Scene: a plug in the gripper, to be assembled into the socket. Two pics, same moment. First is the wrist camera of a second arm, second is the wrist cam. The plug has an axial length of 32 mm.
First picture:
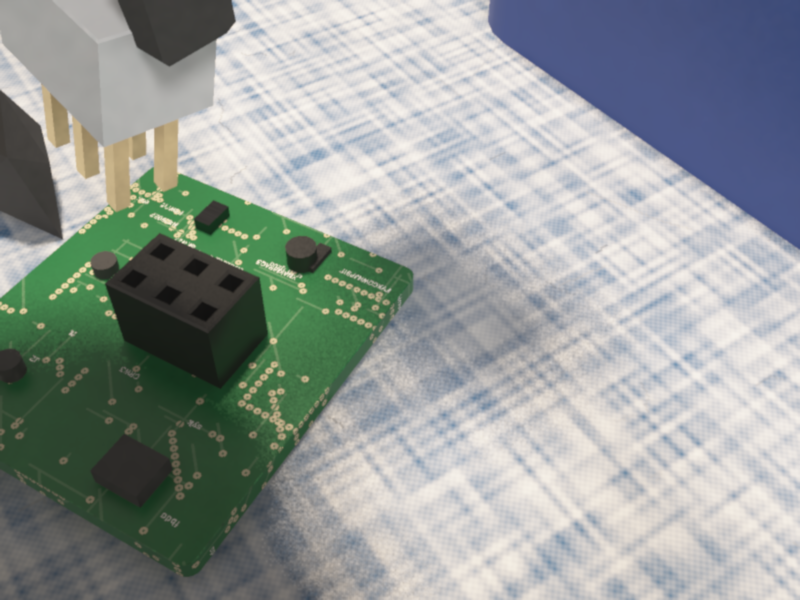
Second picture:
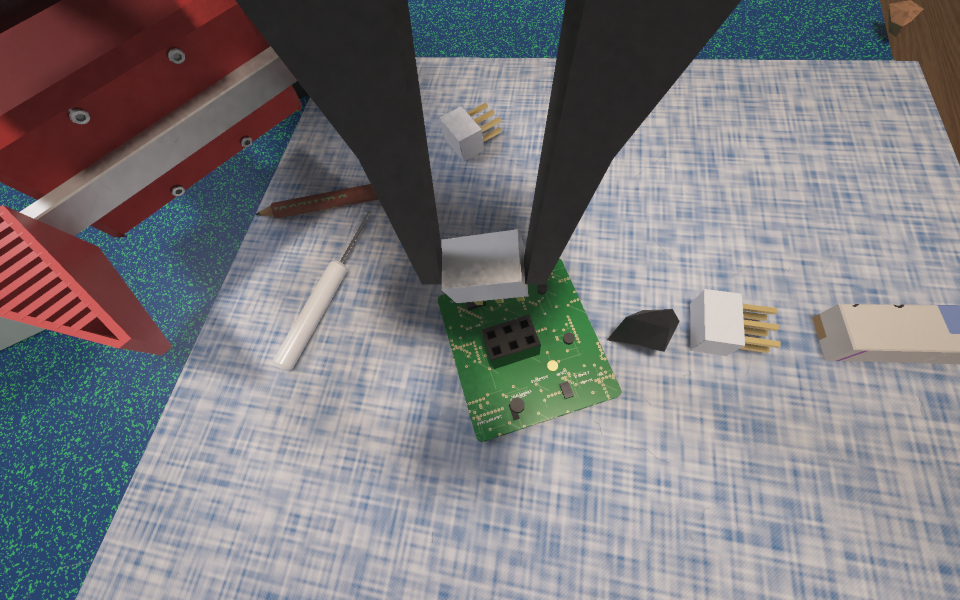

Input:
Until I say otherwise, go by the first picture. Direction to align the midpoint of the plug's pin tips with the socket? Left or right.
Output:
right
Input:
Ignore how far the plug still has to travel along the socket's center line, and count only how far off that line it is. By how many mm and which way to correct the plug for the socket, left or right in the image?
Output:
6 mm right
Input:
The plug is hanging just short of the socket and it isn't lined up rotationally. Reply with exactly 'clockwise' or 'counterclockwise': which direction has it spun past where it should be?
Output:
clockwise
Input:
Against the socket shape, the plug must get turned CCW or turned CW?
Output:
CCW
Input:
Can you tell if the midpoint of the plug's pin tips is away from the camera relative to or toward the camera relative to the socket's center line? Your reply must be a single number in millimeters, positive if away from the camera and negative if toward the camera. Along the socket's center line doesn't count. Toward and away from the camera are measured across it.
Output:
-6
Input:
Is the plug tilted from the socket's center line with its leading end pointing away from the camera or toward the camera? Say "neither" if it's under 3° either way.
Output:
away
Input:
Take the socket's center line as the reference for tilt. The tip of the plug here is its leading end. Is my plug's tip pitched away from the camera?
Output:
Yes.
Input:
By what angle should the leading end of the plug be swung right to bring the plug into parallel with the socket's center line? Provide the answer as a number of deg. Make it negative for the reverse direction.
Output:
9.7
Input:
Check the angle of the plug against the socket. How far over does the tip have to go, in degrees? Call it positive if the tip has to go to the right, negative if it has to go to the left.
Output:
+9.7°
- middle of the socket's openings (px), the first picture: x=182, y=278
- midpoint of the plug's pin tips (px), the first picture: x=112, y=162
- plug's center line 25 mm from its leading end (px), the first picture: x=104, y=18
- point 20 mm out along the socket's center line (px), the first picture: x=162, y=196
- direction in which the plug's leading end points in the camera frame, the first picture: [-0.19, 0.64, 0.74]
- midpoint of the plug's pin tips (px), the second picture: x=499, y=290
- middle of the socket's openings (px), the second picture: x=510, y=336
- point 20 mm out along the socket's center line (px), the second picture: x=508, y=321
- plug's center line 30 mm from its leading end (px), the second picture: x=481, y=261
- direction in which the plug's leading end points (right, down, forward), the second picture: [0.24, 0.27, 0.93]
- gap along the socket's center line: 33 mm
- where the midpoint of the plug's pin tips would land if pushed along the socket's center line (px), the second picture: x=504, y=320
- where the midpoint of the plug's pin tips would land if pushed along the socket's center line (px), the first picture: x=154, y=309
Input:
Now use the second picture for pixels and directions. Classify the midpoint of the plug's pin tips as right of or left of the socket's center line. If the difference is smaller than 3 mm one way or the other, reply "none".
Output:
none
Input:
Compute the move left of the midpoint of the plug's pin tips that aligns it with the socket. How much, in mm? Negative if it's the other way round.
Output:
-2
